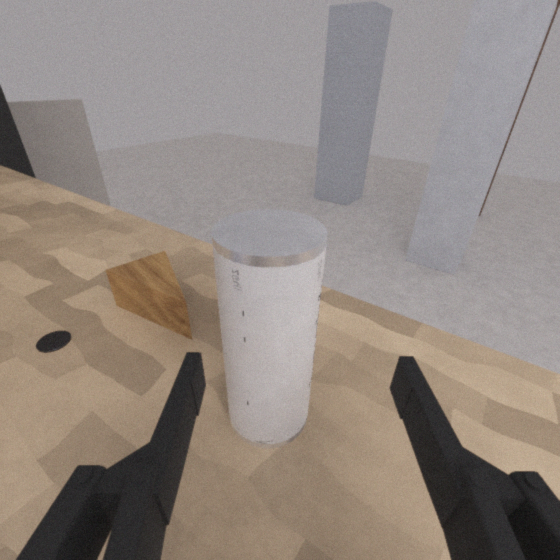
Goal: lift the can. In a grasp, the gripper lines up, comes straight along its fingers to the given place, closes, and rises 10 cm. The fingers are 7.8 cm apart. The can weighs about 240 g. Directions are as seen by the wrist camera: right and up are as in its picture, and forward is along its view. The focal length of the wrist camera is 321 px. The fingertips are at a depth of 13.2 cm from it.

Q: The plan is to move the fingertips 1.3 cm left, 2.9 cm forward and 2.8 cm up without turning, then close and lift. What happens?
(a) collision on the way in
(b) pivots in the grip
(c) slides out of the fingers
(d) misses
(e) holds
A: e

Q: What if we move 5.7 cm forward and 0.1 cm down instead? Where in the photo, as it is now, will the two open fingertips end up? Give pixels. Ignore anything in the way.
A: [226, 344] and [359, 346]

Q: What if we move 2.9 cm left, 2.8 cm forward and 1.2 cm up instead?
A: [158, 329] and [315, 332]

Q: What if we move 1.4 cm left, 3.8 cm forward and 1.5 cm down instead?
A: [194, 377] and [342, 380]

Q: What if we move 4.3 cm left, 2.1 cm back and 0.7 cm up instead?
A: [63, 365] and [290, 369]
